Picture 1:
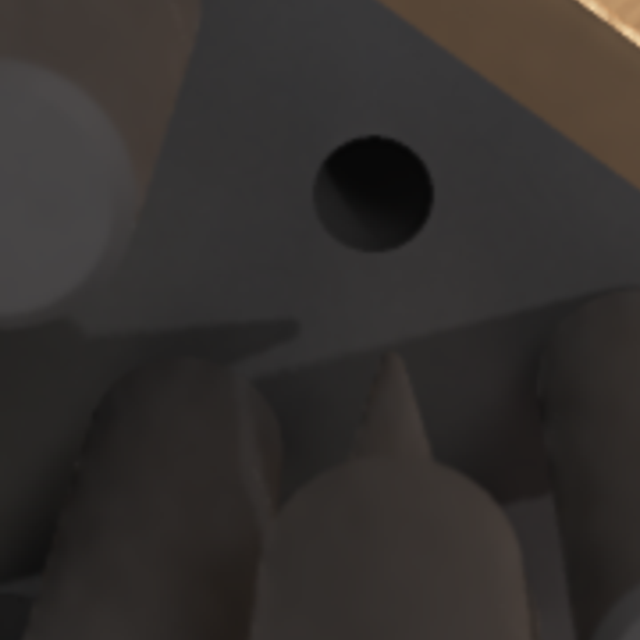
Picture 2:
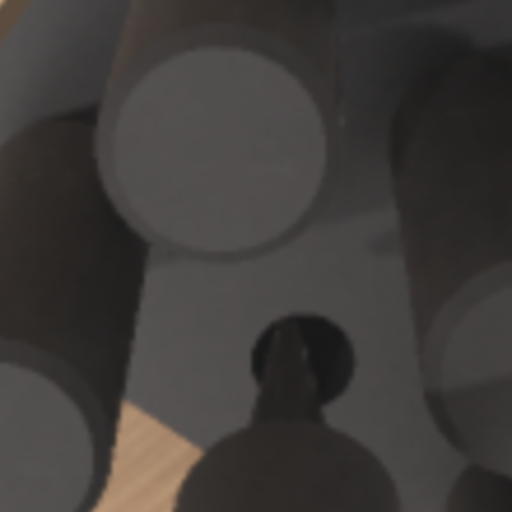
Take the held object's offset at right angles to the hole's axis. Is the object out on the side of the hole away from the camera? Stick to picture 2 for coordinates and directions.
No
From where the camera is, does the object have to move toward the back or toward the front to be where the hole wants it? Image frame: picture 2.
back
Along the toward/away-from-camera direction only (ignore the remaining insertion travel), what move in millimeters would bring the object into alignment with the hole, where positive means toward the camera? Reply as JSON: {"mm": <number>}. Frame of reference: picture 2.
{"mm": -7.3}
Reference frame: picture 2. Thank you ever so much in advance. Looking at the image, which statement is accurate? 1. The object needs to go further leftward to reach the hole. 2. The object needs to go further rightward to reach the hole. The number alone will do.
2
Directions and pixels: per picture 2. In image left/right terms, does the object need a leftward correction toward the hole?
No
